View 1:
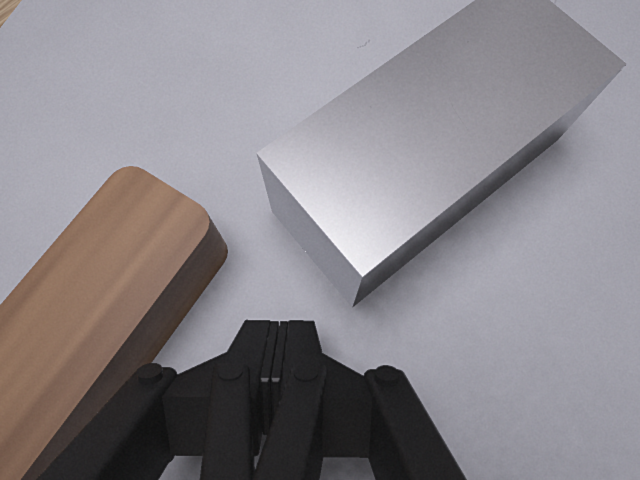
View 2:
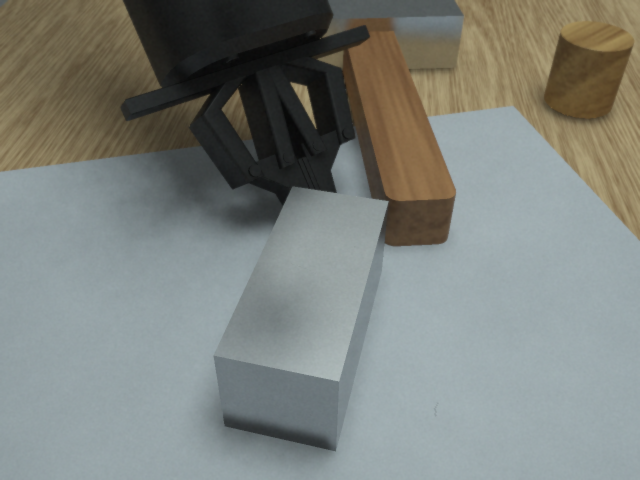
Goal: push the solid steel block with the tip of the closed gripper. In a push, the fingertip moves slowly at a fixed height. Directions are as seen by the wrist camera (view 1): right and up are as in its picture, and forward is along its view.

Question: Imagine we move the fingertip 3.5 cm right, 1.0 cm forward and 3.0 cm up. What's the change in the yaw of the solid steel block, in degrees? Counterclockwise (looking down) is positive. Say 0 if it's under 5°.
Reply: 20
